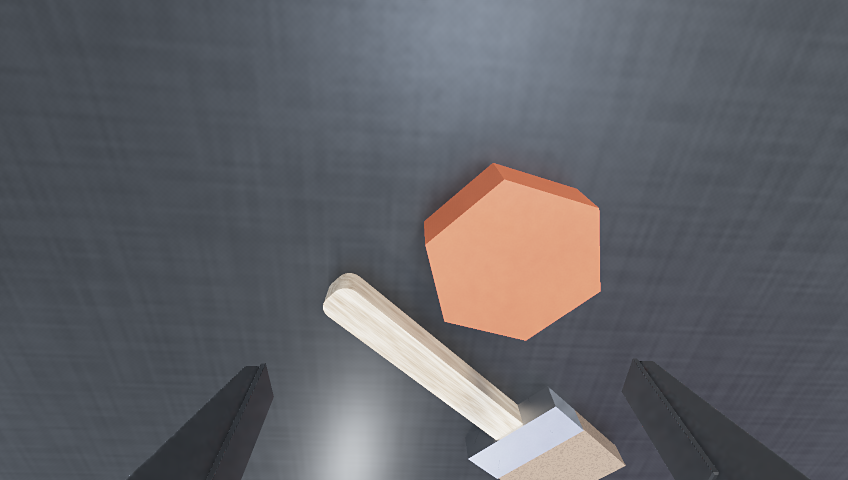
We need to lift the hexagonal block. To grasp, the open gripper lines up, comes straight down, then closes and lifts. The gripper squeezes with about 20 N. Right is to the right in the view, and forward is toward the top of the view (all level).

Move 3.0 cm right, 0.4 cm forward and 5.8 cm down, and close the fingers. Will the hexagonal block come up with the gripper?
Yes.

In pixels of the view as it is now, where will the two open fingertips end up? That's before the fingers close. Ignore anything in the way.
(391, 258) and (629, 257)

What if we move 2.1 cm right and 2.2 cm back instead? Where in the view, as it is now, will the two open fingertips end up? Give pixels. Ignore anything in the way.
(355, 431) and (677, 425)

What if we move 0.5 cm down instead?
(276, 366) and (617, 362)
